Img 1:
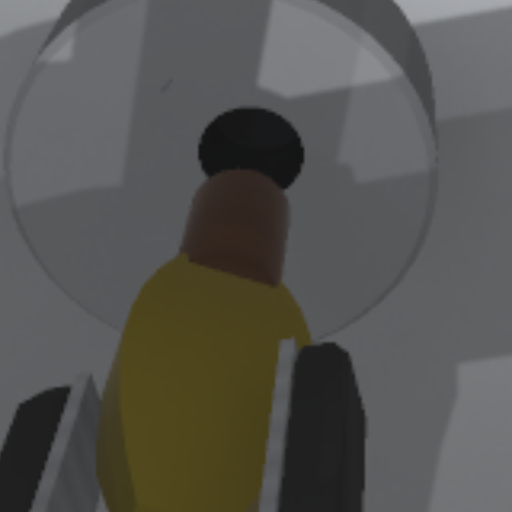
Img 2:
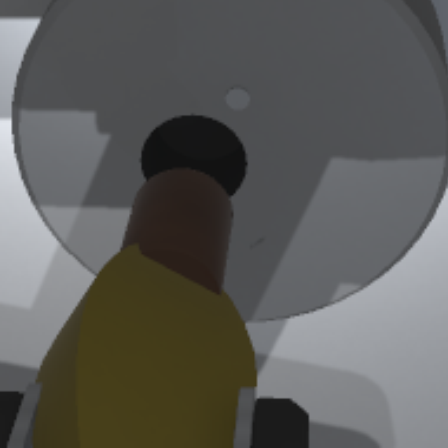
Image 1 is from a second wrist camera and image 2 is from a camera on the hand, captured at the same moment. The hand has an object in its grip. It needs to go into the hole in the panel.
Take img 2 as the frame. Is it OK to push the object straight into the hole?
Yes. It's lined up and straight, so push it straight in.
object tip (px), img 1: [241, 209]
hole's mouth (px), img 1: [251, 153]
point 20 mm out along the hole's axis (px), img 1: [221, 304]
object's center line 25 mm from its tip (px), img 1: [195, 443]
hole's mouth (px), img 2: [193, 162]
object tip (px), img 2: [183, 210]
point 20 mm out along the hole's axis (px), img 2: [162, 309]
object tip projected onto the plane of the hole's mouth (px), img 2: [194, 159]
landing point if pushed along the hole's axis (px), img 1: [251, 157]
